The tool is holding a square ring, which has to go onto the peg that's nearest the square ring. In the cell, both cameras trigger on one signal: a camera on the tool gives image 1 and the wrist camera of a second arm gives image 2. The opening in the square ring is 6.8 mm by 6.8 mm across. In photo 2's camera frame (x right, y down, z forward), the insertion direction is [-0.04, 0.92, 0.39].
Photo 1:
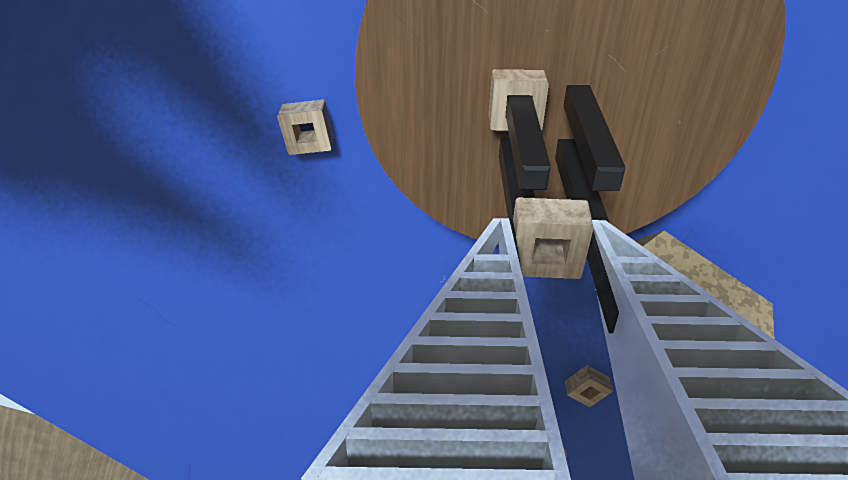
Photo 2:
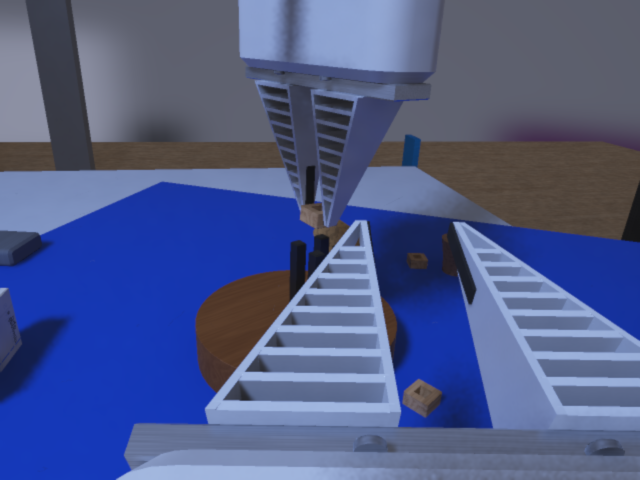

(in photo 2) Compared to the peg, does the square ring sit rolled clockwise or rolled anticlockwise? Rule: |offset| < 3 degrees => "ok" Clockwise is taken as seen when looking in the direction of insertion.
ok
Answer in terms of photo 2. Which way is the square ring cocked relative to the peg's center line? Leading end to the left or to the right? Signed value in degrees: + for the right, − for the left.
-4
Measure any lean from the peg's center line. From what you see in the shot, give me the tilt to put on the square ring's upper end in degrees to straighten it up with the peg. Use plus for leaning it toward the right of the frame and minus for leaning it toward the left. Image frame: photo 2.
-4°
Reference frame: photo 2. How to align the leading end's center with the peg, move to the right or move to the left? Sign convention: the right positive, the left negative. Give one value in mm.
0.0
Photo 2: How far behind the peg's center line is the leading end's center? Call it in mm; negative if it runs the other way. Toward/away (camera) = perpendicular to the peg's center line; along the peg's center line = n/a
0.6
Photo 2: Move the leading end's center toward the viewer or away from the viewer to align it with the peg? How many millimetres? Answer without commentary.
toward, 0.6 mm
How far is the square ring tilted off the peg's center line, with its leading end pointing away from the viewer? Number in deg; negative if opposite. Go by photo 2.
0
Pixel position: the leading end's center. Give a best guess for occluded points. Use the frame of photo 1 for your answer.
(547, 225)
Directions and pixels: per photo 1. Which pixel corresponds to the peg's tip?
(535, 179)
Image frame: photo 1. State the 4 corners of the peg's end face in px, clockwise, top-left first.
(525, 170), (547, 170), (544, 189), (523, 188)
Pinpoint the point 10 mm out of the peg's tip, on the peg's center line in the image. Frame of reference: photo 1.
(541, 205)
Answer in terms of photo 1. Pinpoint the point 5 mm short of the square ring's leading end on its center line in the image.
(549, 241)
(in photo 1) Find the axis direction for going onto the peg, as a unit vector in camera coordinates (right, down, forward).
[0.01, -0.63, 0.78]
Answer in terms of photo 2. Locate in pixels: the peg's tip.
(317, 252)
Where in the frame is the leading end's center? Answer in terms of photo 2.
(318, 222)
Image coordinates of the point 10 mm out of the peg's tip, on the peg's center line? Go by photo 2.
(317, 234)
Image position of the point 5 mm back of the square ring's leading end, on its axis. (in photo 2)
(319, 213)
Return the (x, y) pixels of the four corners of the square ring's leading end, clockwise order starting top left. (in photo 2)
(299, 219), (320, 216), (337, 225), (315, 229)
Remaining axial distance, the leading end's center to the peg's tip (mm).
16.6 mm
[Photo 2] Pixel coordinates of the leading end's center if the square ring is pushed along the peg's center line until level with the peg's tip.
(317, 252)
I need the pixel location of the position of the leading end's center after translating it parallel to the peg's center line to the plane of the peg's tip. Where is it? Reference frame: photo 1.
(537, 181)
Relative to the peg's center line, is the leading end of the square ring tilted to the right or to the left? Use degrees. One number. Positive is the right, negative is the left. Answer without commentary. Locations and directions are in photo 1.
3
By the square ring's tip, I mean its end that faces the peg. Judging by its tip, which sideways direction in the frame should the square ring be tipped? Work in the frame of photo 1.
Left
